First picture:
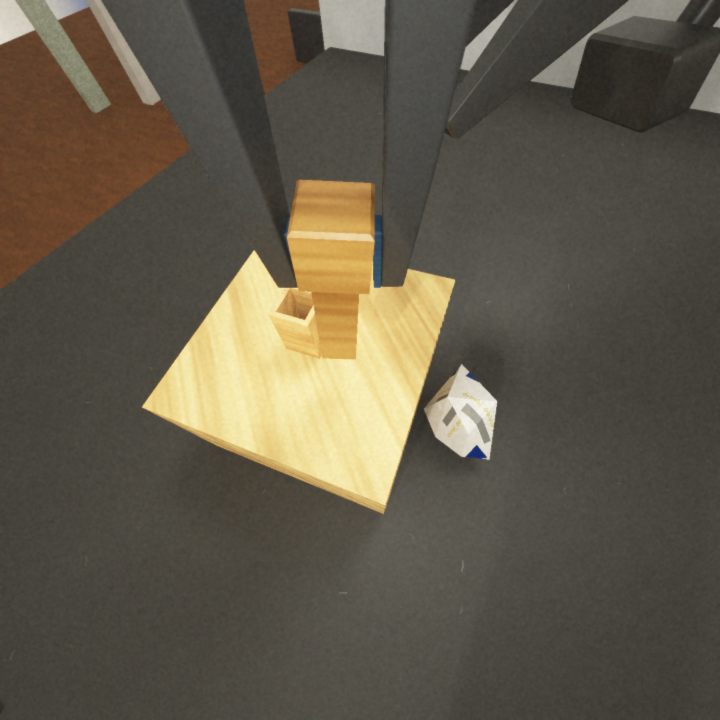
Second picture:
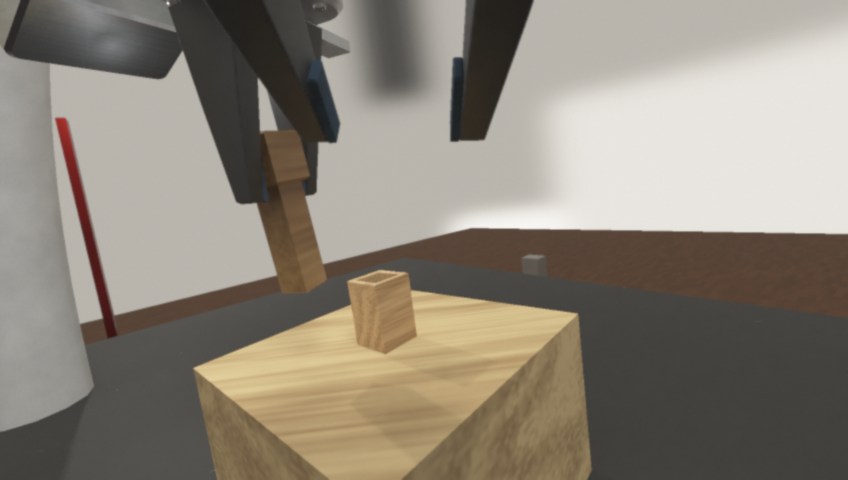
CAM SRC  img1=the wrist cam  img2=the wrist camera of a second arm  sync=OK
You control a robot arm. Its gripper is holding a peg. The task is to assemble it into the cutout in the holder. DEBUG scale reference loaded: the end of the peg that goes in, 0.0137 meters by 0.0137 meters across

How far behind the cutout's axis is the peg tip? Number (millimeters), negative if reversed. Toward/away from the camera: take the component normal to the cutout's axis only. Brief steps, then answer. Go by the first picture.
The first picture: tip at [339, 345], cutout at [297, 302]
The second picture: tip at [305, 287], cutout at [377, 276]
Let g be the gap along the axis, d the offset away from the first picture's camera, and s the offset to the right in the first picture
s ≈ 12.4 mm
In the first picture it looks -21.7 mm out along the axis: 0.66 g + 0.75 d - 0.05 s = -21.7
In the second picture it looks 0.6 mm out along the axis: 0.97 g - 0.05 d - 0.22 s = 0.6
Solving: g = 1.9 mm, d = -29.8 mm
Final answer: -29.8
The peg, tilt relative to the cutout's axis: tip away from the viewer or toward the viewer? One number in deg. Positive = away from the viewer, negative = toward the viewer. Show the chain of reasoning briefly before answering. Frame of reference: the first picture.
If it were straight, the peg would be seen about 32° from end-on
It's seen about 29° from end-on
Its tail end leans 32 - 29 = 3° toward the viewer, so its tip points away from the viewer
Final answer: 3
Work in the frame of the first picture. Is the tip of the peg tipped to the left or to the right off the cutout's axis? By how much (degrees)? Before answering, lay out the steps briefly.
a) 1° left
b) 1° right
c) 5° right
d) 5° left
Tip at [339, 345]
50 mm back along its center line: [335, 256]
If it were straight, that would be at [318, 252]
The difference has a component of 14.3 px to the right
At about 3.62 px/mm, that's 14.3 / 3.62 = 4.0 mm
Its tail end leans asin(4.0 / 50) = 5° that way, so its tip points to the left
Final answer: d
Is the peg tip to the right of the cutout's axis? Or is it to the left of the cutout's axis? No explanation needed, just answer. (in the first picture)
right
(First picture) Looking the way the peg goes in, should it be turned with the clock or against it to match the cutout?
With it
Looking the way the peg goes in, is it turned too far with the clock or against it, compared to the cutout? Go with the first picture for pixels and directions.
Against it
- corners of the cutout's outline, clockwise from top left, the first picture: [290, 287], [318, 294], [304, 319], [275, 311]
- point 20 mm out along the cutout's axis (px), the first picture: [285, 271]
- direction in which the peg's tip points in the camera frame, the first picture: [-0.03, 0.44, 0.90]
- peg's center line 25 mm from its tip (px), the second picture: [290, 232]
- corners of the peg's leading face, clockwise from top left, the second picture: [284, 293], [303, 282], [325, 281], [307, 292]
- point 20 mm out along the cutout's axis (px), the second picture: [371, 234]
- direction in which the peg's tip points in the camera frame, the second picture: [0.20, 0.96, 0.19]
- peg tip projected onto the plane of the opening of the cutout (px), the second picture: [306, 291]
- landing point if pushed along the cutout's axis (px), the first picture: [340, 347]
